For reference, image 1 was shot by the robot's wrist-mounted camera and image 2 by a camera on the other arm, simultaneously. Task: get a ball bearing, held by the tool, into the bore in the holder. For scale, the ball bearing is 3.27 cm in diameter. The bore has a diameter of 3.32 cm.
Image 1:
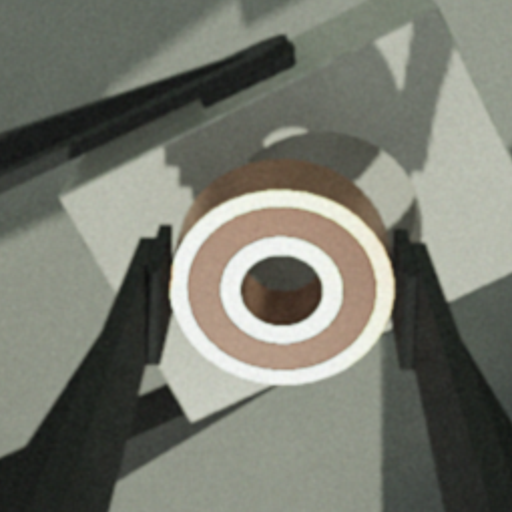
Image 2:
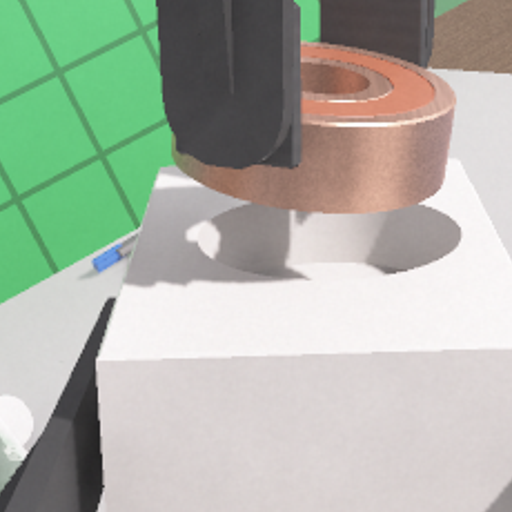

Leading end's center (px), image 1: [283, 255]
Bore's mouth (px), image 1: [320, 229]
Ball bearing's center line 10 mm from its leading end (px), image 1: [281, 290]
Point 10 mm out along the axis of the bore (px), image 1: [322, 252]
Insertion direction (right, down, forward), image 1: [0.00, -0.23, 0.97]
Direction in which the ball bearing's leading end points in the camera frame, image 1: [0.02, -0.36, 0.93]
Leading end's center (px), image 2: [308, 159]
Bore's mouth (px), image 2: [329, 232]
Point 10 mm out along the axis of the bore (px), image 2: [328, 155]
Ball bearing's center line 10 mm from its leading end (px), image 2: [317, 79]
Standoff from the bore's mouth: 11.1 mm
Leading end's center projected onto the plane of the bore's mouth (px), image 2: [310, 247]
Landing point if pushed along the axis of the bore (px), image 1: [283, 230]

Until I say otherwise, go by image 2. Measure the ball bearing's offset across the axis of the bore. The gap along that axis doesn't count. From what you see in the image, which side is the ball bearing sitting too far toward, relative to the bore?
The left

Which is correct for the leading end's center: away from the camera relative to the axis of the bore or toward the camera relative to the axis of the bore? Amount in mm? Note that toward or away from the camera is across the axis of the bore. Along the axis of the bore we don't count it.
Toward, 5.5 mm

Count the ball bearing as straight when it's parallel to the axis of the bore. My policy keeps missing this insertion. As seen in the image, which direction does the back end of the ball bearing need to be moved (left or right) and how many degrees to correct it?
Left, 7 degrees

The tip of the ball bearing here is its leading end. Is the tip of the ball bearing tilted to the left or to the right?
The tip is tilted to the left.

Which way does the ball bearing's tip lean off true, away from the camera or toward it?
Away

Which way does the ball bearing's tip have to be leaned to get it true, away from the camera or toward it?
Toward

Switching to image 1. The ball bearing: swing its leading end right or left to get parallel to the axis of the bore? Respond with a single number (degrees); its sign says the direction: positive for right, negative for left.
-1
